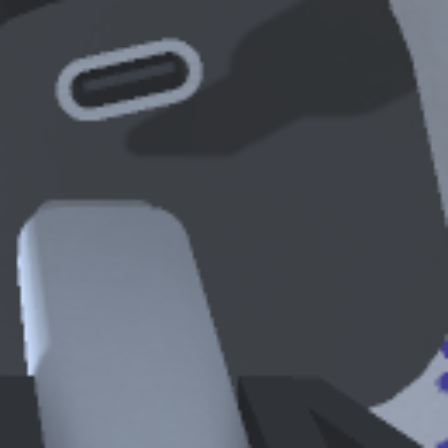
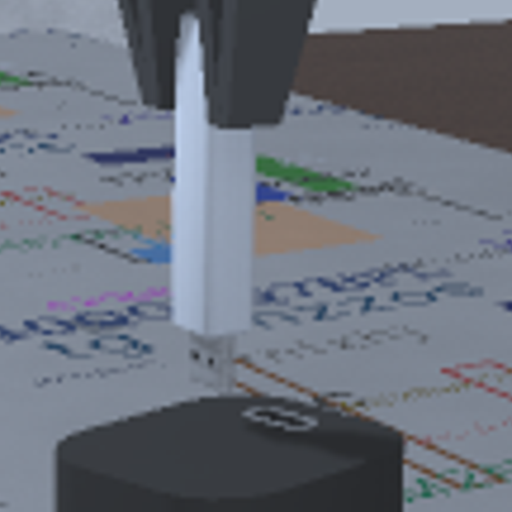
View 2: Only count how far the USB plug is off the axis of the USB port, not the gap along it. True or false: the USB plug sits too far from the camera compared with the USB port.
False
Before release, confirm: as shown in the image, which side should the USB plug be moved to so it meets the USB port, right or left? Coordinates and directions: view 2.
Right
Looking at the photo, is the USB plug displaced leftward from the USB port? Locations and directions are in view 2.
Yes
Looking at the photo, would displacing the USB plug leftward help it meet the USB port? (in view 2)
No
